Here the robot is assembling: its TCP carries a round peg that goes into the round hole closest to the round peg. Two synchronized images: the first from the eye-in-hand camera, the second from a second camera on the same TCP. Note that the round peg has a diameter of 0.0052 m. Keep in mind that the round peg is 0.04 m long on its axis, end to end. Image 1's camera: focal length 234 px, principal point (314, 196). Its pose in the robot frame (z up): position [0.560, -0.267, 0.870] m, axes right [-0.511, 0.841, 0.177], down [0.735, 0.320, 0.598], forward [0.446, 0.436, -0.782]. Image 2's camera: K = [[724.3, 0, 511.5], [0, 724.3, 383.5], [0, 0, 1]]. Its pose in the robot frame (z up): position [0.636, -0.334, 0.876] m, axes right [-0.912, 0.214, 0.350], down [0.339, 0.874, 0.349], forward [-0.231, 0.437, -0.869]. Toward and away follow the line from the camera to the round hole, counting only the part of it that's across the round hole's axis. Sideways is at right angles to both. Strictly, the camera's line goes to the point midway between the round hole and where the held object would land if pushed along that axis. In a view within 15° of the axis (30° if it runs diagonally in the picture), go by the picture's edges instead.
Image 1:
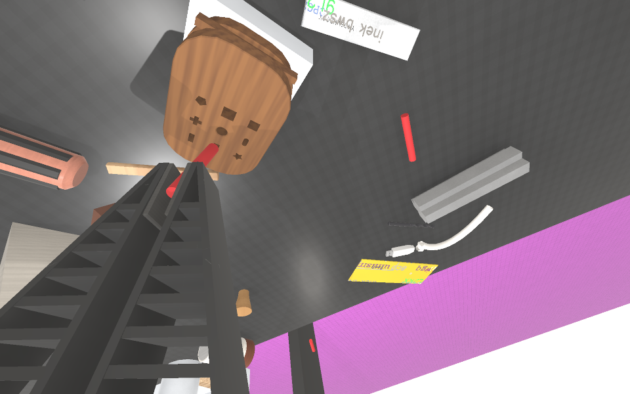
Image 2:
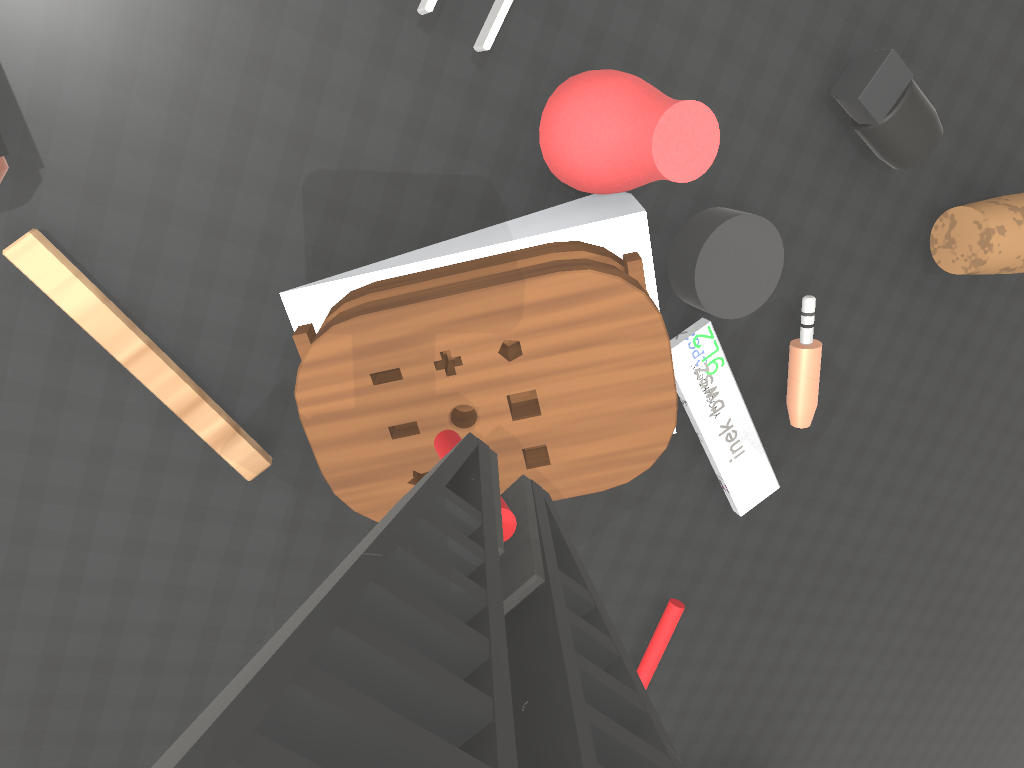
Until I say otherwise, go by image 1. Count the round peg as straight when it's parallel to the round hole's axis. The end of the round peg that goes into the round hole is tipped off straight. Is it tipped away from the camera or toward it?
away

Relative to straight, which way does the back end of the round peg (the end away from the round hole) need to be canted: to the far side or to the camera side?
Far side

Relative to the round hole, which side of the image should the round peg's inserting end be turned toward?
Left

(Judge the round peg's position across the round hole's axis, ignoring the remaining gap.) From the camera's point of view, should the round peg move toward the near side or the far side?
Toward the near side.

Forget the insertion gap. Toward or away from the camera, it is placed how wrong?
Too far away from the camera
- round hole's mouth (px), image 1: (221, 132)
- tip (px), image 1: (213, 148)
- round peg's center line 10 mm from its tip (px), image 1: (205, 157)
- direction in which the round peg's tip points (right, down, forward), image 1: [0.00, -0.57, 0.82]
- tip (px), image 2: (447, 442)
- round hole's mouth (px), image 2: (463, 418)
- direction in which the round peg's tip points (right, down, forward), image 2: [-0.26, -0.21, 0.94]
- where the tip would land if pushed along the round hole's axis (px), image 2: (450, 416)
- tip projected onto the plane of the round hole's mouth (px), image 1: (218, 134)
